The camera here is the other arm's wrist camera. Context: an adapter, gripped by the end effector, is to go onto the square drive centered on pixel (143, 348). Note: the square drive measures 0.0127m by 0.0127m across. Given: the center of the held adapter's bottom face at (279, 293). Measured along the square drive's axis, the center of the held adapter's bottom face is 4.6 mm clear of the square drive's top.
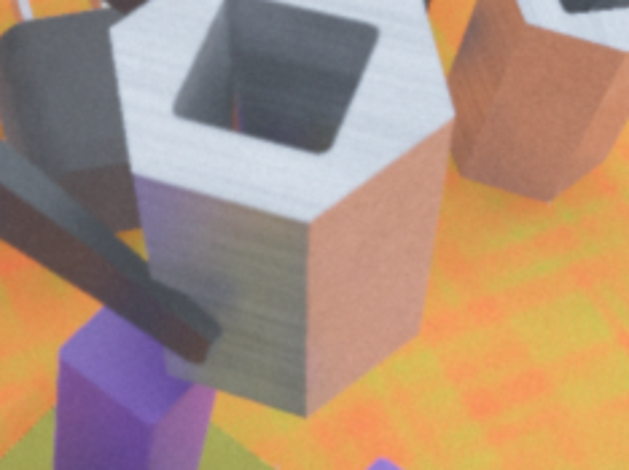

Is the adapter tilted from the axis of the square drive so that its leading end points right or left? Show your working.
Leading end at (279, 293)
30 mm back along its center line: (276, 109)
If it were straight, that would be at (338, 91)
The difference has a component of 56.6 px left
At about 12.4 px/mm, that's 56.6 / 12.4 = 4.6 mm
Its top leans asin(4.6 / 30) = 9° that way, so its leading end points right
Final answer: Right
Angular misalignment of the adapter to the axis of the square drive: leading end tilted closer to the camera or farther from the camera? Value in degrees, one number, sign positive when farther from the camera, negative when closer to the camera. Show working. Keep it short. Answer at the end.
If it were straight, the adapter would be seen about 35° from end-on
It's seen about 30° from end-on
Its top leans 35 - 30 = 5° closer to the camera, so its leading end points farther from the camera
Final answer: 5
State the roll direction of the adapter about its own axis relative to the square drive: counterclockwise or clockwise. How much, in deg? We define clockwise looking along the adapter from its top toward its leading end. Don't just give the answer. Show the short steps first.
Across its leading end, its midline runs from (156, 256) to (410, 332)
Matched to the square drive, that would run from (176, 226) to (391, 364)
So it's rolled about 17° counterclockwise
Final answer: 17 degrees counterclockwise
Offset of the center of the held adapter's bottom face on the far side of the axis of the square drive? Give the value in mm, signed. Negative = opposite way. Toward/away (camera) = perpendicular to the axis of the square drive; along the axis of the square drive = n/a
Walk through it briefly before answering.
Leading end at (279, 293), square drive at (143, 348)
Gap along the axis ≈ 4.6 mm
Pushed straight on, it lands at (272, 317)
Its miss has a component of 57.4 px farther from the camera
Scale that way ≈ 8.33 px/mm
Offset = 57.4 / 8.33 = 6.9 mm
Final answer: 6.9
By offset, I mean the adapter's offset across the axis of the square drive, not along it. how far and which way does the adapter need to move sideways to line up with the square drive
12.1 mm left
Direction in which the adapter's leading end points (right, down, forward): [0.15, 0.43, 0.89]
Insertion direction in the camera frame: [-0.02, 0.48, 0.88]
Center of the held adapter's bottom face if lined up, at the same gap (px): (147, 324)
